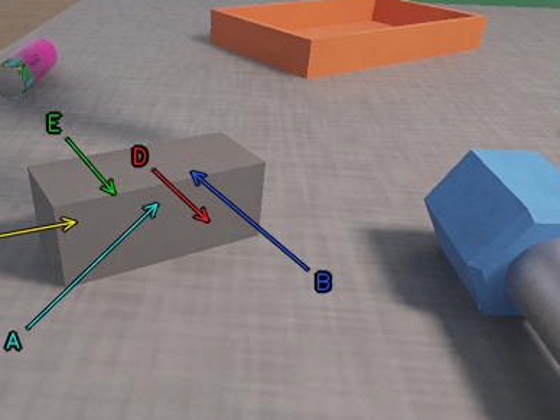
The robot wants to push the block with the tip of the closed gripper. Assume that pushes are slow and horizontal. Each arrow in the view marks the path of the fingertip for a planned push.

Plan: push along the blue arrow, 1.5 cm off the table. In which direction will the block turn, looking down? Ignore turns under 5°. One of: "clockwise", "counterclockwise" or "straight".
counterclockwise
